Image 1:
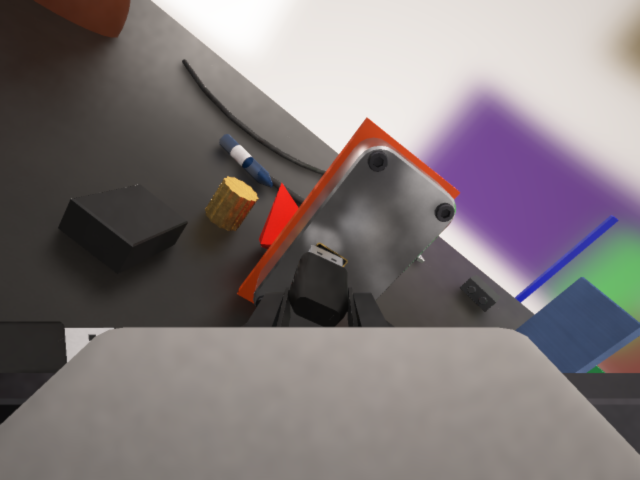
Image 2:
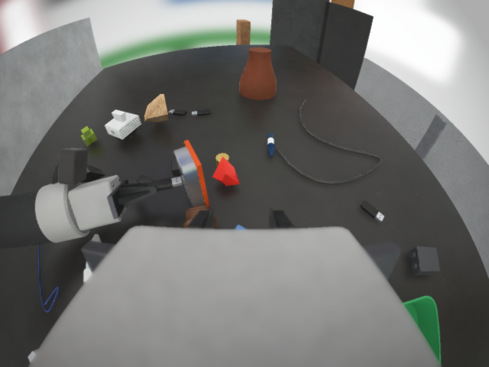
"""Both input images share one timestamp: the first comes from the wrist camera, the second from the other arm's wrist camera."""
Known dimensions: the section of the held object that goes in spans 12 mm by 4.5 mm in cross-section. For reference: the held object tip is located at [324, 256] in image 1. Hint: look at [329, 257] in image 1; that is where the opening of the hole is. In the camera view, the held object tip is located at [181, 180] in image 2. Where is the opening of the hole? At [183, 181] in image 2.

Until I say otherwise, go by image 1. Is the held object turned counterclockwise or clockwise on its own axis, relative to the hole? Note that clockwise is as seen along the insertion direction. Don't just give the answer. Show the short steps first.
Across its tip, its midline runs from [309, 249] to [339, 263]
Matched to the hole, that would run from [311, 246] to [338, 266]
So it's rolled about 11° counterclockwise
=> Counterclockwise
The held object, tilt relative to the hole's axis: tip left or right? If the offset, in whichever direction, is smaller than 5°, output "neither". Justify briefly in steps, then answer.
Tip at [324, 256]
30 mm back along its center line: [319, 292]
If it were straight, that would be at [326, 308]
The difference has a component of 6.1 px left
At about 3.61 px/mm, that's 6.1 / 3.61 = 1.7 mm
Its rear end leans asin(1.7 / 30) = 3° that way, so its tip points right
=> neither
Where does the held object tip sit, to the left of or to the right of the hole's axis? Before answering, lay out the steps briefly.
Tip at [324, 256], hole at [329, 257]
Gap along the axis ≈ 1.8 mm
Pushed straight in, it lands at [324, 254]
Its miss has a component of 4.3 px left
Scale that way ≈ 2.78 px/mm
Offset = 4.3 / 2.78 = 1.5 mm
=> Left
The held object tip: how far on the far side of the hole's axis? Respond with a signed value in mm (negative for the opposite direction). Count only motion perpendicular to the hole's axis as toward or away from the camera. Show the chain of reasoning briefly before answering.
Image 1: tip at [324, 256], hole at [329, 257]
Image 2: tip at [181, 180], hole at [183, 181]
Let g be the gap along the axis, d the offset away from image 1's camera, and s the offset to the right in image 1
s ≈ -1.6 mm
In image 1 it looks -0.2 mm out along the axis: 0.48 g + 0.88 d + 0.01 s = -0.2
In image 2 it looks 1.9 mm out along the axis: 1.0 g + 0.01 d - 0.05 s = 1.9
Solving: g = 1.8 mm, d = -1.2 mm
=> -1.2
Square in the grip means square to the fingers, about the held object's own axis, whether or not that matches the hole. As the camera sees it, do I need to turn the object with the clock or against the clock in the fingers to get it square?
against
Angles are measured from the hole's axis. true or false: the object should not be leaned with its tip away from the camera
true
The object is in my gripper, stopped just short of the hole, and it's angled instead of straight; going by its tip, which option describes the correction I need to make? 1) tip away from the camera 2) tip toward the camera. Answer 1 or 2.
2
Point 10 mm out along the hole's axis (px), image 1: [329, 271]
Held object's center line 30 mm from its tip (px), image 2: [157, 185]
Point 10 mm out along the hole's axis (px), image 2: [175, 184]
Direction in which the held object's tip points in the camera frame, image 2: [0.93, -0.19, 0.30]
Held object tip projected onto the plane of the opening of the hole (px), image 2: [182, 180]
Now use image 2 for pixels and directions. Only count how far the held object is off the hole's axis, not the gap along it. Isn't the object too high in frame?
Yes
